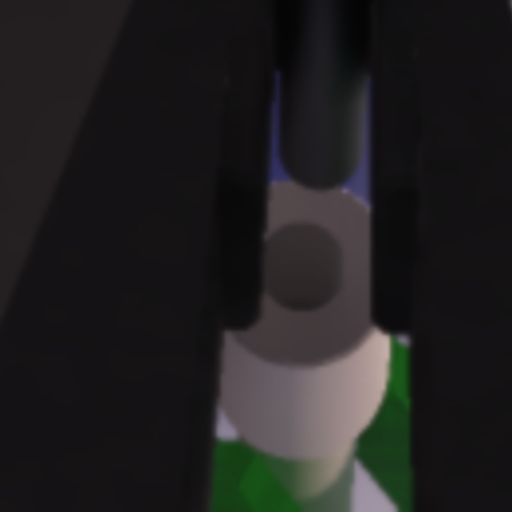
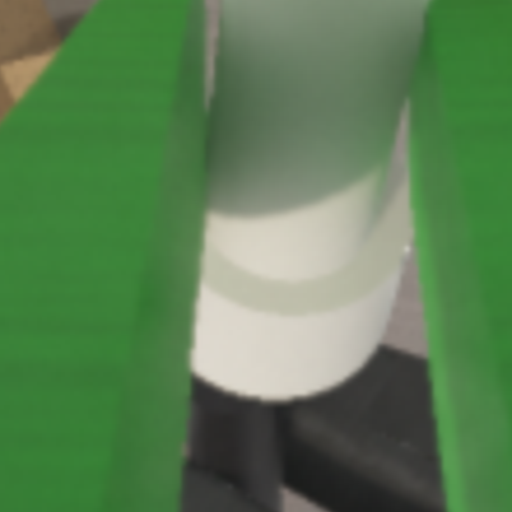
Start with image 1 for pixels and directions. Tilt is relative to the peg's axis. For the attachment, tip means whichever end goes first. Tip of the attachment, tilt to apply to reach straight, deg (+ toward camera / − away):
6.6°

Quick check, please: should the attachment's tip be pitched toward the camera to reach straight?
Yes

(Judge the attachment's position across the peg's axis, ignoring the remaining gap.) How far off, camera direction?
3.0 mm too close to the camera.

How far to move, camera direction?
3.0 mm away from the camera.

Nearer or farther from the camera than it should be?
nearer

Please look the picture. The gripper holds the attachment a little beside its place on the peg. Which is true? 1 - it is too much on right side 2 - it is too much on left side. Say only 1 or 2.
2

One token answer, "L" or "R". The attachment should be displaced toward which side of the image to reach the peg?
R

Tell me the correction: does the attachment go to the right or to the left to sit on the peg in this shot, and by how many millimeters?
To the right, 1.3 millimeters
